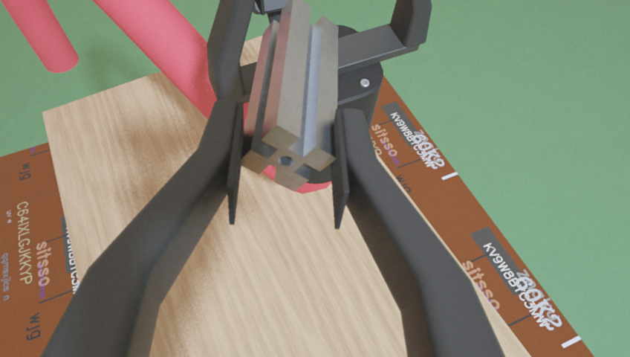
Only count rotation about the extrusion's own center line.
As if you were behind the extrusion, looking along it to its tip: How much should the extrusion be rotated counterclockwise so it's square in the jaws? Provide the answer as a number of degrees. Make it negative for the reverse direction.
31.6
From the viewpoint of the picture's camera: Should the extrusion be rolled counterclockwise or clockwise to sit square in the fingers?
counterclockwise
